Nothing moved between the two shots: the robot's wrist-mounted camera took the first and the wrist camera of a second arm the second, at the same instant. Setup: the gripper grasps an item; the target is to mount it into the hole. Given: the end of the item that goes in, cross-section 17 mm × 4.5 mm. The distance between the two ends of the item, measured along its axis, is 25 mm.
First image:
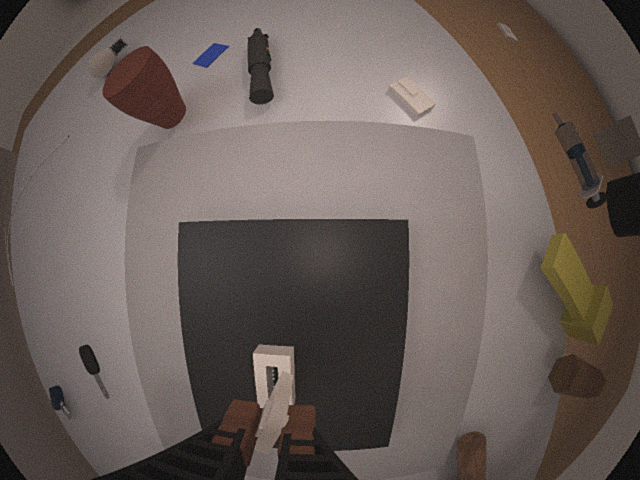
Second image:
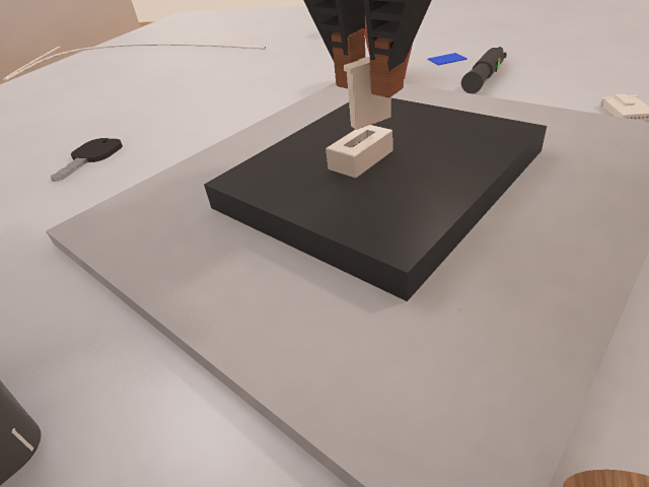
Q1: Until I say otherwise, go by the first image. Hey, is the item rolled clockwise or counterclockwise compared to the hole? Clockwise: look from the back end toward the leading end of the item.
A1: clockwise
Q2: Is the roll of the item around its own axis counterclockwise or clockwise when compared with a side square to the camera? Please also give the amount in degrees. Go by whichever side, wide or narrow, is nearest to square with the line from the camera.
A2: 9° clockwise
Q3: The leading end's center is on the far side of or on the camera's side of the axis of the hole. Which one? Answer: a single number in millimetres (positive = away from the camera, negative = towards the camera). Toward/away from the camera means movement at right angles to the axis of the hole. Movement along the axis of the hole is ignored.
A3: -4.0
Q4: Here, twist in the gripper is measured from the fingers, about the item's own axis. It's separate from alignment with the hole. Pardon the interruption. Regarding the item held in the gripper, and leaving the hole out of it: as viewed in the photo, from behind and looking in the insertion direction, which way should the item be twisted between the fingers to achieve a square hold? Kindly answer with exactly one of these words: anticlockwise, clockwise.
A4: anticlockwise
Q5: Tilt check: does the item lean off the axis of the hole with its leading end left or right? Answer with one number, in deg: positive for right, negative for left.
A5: -3
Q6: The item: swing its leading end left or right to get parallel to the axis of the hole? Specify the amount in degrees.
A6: 3° right
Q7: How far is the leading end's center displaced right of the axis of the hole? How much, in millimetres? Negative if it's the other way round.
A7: +3.2
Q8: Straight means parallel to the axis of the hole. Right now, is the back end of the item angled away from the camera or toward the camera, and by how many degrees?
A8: Away from the camera, 2 degrees
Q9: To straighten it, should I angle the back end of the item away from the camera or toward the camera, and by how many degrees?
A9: Toward the camera, 2 degrees
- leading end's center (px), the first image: (280, 389)
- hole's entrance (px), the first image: (273, 384)
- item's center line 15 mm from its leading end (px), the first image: (274, 414)
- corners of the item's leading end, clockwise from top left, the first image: (282, 370), (294, 374), (278, 406), (267, 401)
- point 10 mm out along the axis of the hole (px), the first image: (267, 397)
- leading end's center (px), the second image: (371, 121)
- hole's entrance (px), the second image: (359, 138)
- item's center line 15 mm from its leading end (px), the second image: (369, 86)
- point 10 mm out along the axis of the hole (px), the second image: (358, 115)
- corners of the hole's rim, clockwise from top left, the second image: (342, 145), (367, 129), (376, 131), (351, 148)
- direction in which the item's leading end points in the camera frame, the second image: [0.11, 0.74, 0.66]
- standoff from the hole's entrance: 7.2 mm
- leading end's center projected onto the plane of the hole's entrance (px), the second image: (371, 138)
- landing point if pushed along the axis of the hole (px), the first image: (283, 379)
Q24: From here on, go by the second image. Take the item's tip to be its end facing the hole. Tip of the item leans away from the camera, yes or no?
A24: Yes
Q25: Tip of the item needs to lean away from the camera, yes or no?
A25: No
